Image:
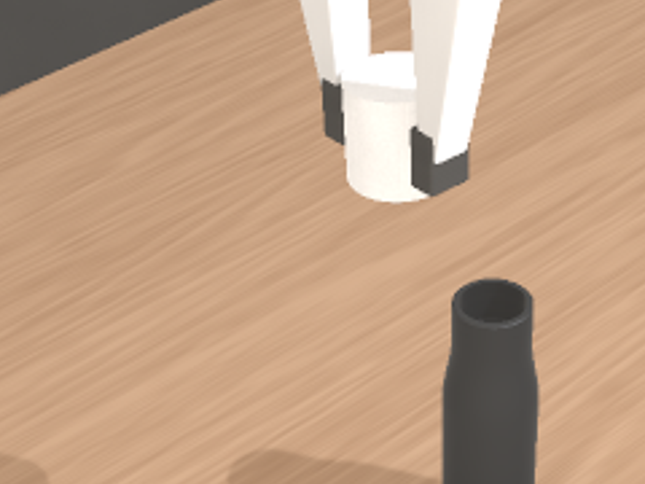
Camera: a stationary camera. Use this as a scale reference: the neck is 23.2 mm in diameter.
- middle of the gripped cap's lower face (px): (399, 175)
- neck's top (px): (492, 301)
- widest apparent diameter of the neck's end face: 79 px
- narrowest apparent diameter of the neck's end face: 48 px
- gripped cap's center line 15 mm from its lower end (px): (397, 122)
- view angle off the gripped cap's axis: 60°
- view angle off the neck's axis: 53°
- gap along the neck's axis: 55.1 mm
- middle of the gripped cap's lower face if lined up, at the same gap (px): (497, 133)
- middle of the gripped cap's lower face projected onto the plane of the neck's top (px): (402, 345)
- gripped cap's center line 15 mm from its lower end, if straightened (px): (398, 123)

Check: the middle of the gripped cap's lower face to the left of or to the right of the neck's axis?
left

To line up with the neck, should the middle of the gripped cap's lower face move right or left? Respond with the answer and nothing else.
right

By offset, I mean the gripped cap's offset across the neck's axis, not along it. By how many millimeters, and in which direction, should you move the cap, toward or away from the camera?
19.7 mm away from the camera
